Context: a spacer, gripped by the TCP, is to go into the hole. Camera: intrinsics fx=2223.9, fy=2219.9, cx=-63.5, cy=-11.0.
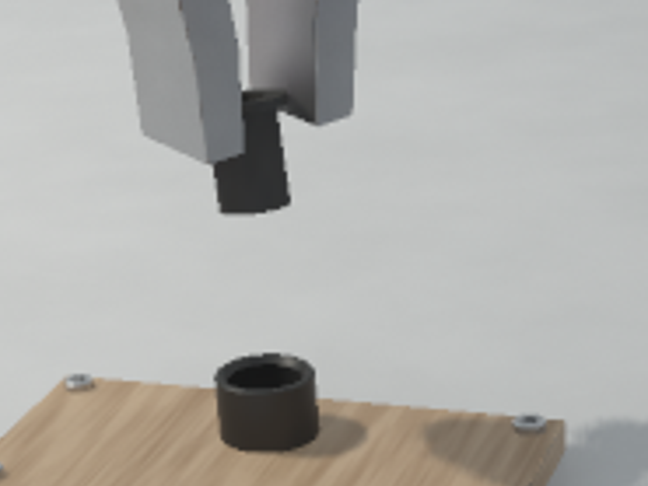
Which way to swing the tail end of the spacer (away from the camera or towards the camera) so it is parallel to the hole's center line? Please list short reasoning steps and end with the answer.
If it were straight, the spacer would be seen about 71° from end-on
It's seen about 79° from end-on
Its tail end leans 79 - 71 = 8° away from the camera, so its tip points towards the camera
Answer: towards
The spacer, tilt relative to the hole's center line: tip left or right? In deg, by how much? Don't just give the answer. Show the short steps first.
Tip at (255, 206)
10 mm back along its center line: (247, 157)
If it were straight, that would be at (250, 158)
The difference has a component of 2.8 px left
At about 5.14 px/mm, that's 2.8 / 5.14 = 0.5 mm
Its tail end leans asin(0.5 / 10) = 3° that way, so its tip points right
Answer: 3 degrees right
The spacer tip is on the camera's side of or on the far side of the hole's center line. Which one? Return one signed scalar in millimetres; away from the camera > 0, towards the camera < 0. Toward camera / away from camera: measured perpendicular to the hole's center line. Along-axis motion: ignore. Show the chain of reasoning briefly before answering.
Tip at (255, 206), hole at (264, 372)
Gap along the axis ≈ 32.6 mm
Pushed straight in, it lands at (269, 361)
Its miss has a component of 10.6 px away from the camera
Scale that way ≈ 1.97 px/mm
Offset = 10.6 / 1.97 = 5.4 mm
Answer: 5.4
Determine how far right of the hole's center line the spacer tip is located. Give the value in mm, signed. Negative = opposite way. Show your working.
Tip at (255, 206), hole at (264, 372)
Gap along the axis ≈ 32.6 mm
Pushed straight in, it lands at (269, 361)
Its miss has a component of 5.9 px right
Scale that way ≈ 5.07 px/mm
Offset = 5.9 / 5.07 = 1.2 mm
Answer: 1.2
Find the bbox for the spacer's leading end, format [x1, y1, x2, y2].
[219, 198, 290, 215]
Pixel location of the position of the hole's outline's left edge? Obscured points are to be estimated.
(227, 374)
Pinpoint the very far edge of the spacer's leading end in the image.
(254, 200)
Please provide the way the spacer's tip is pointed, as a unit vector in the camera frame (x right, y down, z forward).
[0.16, 0.98, 0.08]
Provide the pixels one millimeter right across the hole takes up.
5.1
